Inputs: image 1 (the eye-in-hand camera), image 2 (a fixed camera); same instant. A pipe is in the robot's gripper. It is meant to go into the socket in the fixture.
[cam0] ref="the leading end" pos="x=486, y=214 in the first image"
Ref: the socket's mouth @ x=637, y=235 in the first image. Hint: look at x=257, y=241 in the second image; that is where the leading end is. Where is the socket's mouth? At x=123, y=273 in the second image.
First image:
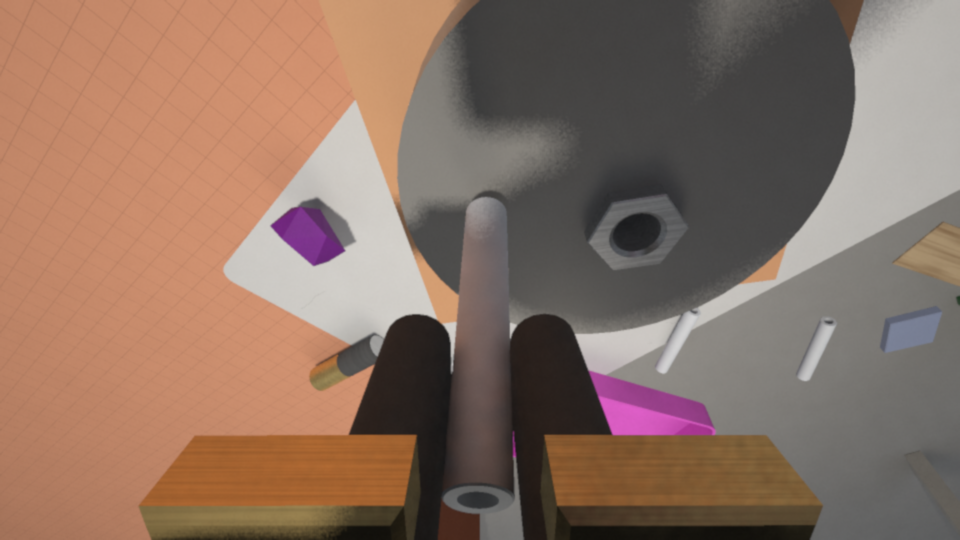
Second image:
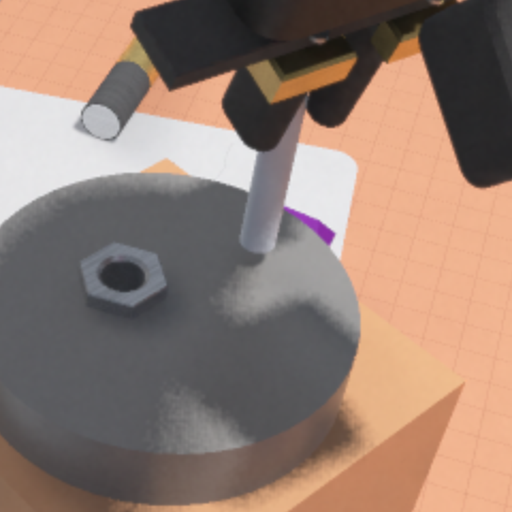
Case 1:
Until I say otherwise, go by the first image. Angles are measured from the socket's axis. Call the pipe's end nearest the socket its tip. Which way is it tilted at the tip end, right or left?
right
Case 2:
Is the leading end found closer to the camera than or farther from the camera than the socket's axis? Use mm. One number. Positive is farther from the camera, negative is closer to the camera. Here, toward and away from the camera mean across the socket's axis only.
-20
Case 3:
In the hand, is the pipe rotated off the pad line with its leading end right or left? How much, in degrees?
right, 2°
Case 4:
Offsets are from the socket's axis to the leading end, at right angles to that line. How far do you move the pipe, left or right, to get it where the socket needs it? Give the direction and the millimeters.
36 mm right
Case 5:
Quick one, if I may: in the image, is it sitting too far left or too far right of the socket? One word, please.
left
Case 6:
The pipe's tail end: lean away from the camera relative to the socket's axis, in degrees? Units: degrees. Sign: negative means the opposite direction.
1
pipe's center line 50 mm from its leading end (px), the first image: x=481, y=382
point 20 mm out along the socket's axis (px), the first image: x=660, y=286
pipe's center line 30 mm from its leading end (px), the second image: x=275, y=157
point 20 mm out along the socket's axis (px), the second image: x=128, y=220
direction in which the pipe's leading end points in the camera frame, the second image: [-0.04, 0.66, 0.75]
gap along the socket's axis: 2 mm
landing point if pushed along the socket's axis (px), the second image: x=256, y=245
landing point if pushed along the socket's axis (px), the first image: x=486, y=211
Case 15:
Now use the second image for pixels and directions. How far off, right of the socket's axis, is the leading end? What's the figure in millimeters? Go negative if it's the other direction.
37
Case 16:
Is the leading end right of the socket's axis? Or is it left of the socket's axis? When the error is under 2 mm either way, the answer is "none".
right
